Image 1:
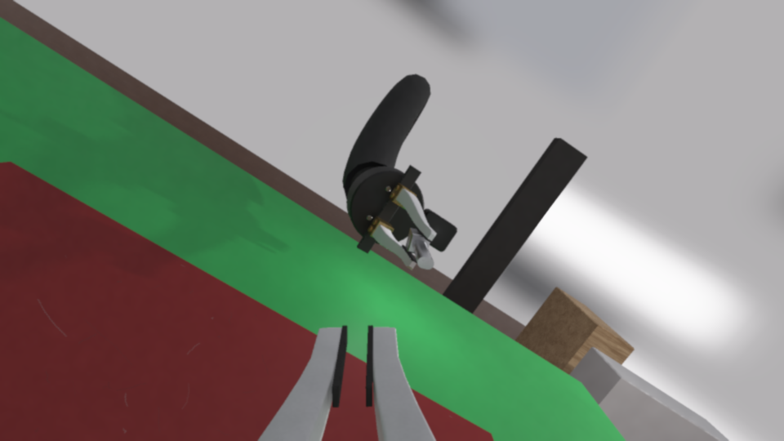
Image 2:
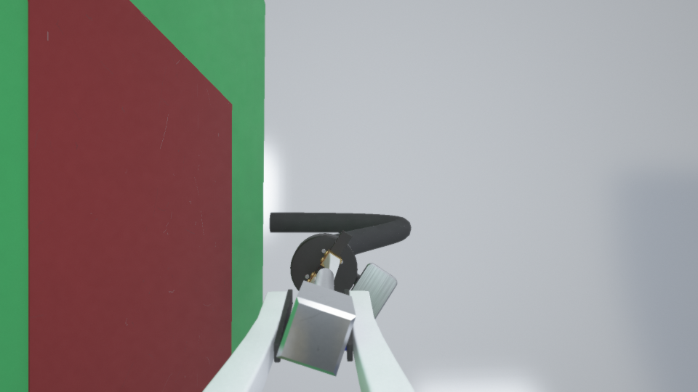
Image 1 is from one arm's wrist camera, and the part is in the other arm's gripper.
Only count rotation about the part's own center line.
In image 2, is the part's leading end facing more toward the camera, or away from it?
away

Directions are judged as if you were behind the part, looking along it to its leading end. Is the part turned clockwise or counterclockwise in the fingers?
clockwise

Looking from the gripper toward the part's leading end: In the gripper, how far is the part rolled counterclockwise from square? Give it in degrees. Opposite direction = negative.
-19

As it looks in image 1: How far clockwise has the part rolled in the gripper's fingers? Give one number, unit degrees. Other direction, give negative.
-19
